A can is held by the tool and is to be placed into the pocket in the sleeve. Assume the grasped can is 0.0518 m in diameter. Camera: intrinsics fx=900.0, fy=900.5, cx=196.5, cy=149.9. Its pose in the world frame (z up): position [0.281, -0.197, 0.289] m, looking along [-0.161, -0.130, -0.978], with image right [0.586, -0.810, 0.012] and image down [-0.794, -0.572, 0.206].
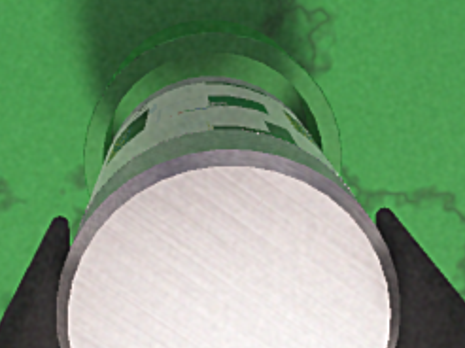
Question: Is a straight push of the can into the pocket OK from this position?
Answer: Yes. It's lined up and straight, so push it straight in.

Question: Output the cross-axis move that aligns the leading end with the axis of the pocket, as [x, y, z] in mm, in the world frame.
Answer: [0.1, -1.2, 0.0]

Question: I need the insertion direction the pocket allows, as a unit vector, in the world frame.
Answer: [0.00, 0.00, -1.00]

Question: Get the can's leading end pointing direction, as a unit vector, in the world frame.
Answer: [0.00, 0.00, -1.00]

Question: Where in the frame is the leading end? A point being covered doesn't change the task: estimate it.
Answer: (211, 180)

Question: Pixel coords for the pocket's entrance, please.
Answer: (213, 162)

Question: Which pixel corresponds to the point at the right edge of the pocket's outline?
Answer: (323, 162)

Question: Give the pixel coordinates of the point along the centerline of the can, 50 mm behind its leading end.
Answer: (219, 242)

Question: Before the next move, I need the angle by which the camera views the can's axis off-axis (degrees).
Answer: 14°

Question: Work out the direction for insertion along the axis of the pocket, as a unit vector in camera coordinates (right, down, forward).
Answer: [-0.01, -0.21, 0.98]

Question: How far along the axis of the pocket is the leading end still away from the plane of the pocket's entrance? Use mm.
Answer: Unclear when looking along the axis: probably 11 to 36 mm. A look from the side would help.

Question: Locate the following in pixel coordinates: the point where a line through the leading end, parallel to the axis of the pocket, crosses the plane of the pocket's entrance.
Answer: (209, 160)

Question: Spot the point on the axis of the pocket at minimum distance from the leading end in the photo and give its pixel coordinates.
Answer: (215, 182)

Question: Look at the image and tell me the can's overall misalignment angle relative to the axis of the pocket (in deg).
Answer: 0°
